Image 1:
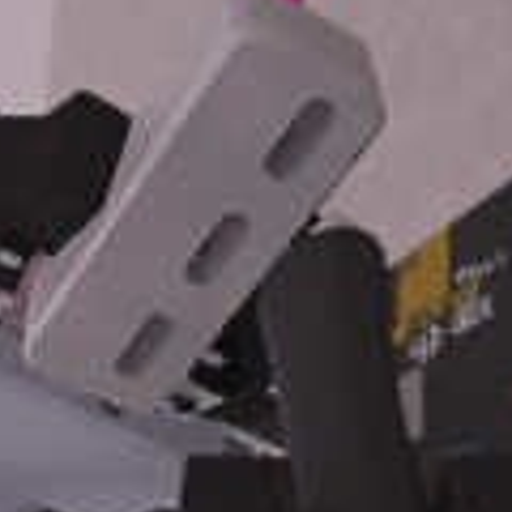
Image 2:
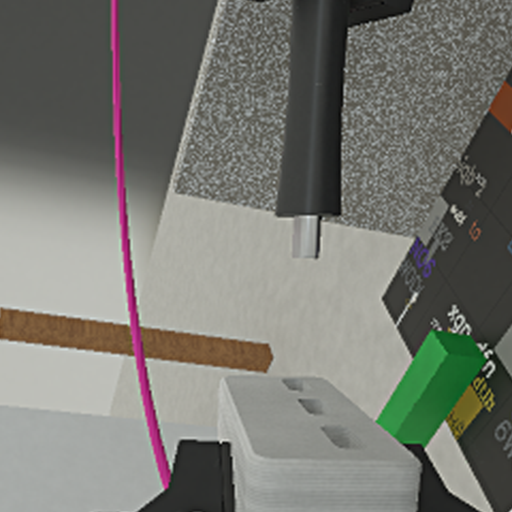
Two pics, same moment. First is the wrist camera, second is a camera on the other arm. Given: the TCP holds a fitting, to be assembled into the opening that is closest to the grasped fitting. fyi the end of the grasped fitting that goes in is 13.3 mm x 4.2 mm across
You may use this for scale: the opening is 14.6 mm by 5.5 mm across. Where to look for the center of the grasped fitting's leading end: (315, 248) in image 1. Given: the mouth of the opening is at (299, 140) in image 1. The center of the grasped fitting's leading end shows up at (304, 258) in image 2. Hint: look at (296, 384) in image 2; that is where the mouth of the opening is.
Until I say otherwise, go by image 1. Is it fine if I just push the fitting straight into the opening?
Yes. It's lined up and straight, so slide it straight in.
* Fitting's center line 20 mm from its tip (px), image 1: (329, 339)
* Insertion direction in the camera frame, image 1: [0.05, -0.63, 0.77]
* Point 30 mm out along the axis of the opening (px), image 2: (304, 253)
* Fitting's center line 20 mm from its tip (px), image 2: (310, 163)
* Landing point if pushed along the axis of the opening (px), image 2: (296, 384)
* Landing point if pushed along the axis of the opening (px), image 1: (298, 142)

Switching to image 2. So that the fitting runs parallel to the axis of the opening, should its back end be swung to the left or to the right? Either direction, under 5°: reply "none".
none
